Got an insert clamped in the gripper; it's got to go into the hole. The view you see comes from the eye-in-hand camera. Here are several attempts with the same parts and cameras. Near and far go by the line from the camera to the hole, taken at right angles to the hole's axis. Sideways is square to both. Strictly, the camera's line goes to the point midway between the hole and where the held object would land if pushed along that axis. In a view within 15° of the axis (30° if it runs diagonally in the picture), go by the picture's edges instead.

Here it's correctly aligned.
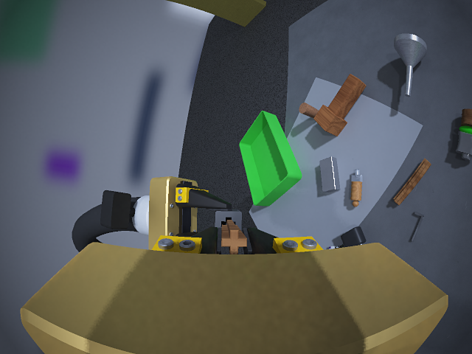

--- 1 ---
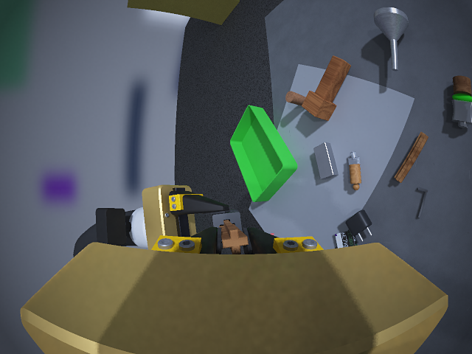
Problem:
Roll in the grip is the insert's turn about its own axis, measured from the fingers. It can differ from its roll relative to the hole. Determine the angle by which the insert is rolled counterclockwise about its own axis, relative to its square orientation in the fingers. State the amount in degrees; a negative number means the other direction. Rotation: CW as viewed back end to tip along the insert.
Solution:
8
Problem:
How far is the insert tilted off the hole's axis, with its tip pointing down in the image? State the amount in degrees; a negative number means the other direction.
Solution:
0
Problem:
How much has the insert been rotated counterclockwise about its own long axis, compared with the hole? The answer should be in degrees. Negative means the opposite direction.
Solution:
1
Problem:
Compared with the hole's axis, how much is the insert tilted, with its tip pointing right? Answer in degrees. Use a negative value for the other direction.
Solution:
-2
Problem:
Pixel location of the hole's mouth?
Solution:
(227, 227)
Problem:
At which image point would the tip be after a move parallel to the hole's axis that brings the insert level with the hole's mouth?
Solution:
(226, 225)

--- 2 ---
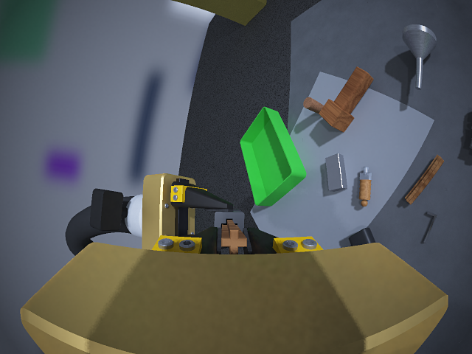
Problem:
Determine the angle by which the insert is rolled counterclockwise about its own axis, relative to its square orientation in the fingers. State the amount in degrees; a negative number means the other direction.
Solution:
0
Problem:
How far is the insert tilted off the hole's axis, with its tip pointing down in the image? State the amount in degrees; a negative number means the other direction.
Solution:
0
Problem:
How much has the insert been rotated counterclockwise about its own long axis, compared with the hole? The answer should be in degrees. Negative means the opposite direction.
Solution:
0
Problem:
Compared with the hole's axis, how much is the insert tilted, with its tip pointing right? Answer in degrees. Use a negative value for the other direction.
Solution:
0
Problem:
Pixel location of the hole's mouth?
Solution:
(229, 226)
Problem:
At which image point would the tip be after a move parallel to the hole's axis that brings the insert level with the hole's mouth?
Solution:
(229, 226)

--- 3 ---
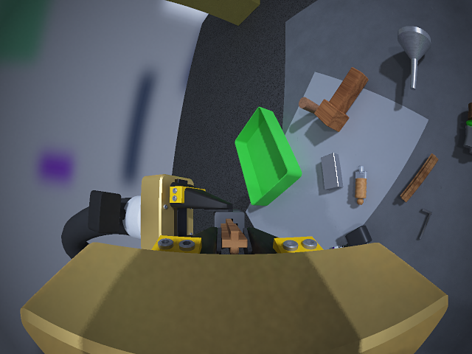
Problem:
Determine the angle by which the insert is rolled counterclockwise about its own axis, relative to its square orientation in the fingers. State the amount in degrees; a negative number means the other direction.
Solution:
0
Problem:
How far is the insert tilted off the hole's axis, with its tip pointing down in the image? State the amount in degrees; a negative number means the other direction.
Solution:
-1
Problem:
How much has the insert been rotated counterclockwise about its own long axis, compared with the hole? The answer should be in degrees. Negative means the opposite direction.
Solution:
-1
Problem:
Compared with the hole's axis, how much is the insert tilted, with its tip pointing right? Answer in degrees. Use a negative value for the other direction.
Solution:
1
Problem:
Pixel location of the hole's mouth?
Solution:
(229, 226)
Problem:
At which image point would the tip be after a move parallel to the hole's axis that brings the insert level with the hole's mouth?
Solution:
(227, 225)

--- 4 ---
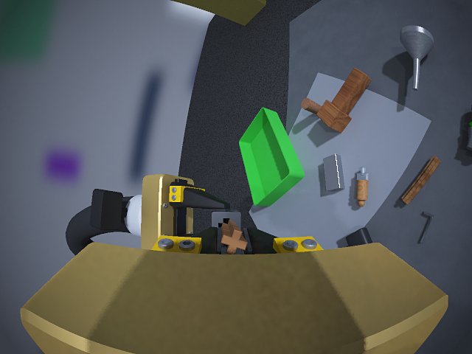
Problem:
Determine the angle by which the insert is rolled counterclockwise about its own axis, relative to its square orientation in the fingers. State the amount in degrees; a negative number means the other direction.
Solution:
-17
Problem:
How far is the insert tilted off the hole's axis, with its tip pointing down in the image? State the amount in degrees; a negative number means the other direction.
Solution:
0
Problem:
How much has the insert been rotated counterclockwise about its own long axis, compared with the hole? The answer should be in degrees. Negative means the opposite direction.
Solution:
-17
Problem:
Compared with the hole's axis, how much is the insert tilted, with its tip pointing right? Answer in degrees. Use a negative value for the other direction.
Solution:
0
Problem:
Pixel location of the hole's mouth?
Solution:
(226, 226)
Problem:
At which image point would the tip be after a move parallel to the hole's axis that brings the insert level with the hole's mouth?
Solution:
(229, 226)

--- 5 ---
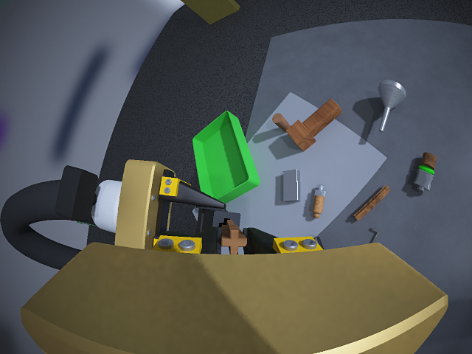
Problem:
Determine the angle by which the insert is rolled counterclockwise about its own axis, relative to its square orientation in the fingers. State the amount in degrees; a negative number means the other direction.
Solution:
0
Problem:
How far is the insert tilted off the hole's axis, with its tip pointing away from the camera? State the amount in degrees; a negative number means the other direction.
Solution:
23
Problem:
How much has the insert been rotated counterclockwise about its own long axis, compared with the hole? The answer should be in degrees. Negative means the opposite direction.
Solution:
6
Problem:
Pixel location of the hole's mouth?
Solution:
(226, 226)
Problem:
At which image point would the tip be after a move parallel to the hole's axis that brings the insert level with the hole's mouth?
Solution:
(226, 226)
